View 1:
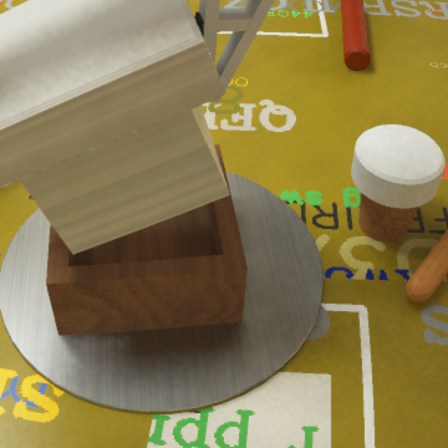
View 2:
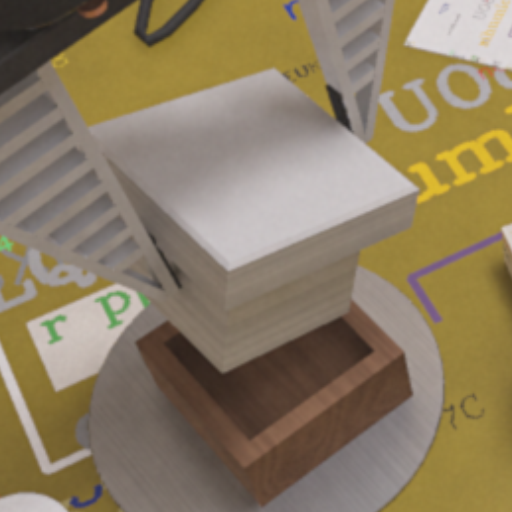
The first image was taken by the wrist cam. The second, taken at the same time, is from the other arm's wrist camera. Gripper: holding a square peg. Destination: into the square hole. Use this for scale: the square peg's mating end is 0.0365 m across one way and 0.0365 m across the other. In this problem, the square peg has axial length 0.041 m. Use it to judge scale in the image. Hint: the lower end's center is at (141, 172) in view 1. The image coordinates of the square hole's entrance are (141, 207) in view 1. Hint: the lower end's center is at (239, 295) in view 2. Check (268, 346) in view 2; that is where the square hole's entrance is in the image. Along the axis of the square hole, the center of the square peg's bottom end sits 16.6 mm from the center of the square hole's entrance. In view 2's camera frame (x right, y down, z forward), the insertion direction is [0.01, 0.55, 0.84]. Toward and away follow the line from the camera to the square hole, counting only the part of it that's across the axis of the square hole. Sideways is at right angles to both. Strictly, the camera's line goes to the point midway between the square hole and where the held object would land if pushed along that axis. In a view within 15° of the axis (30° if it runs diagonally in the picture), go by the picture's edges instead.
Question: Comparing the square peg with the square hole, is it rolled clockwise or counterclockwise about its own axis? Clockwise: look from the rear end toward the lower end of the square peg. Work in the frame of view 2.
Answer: Counterclockwise
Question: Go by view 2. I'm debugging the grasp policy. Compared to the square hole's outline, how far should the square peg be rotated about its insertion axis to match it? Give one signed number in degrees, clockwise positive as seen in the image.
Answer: 3°
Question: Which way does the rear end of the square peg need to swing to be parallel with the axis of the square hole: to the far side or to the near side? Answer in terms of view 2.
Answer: Near side
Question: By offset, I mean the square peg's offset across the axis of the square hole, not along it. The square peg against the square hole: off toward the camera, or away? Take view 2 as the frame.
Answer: away
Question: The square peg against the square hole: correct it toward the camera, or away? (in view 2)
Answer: toward the camera
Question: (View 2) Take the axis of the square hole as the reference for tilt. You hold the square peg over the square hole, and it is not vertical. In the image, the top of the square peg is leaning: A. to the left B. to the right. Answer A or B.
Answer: B
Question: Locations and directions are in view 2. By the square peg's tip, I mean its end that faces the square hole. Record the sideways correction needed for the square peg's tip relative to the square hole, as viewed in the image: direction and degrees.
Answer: Right, 18°
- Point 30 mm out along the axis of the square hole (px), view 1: (133, 112)
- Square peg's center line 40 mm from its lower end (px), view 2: (253, 160)
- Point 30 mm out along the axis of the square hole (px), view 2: (243, 275)
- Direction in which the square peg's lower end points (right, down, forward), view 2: [-0.24, 0.70, 0.67]
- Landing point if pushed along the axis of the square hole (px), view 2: (253, 333)
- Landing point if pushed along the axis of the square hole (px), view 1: (145, 223)
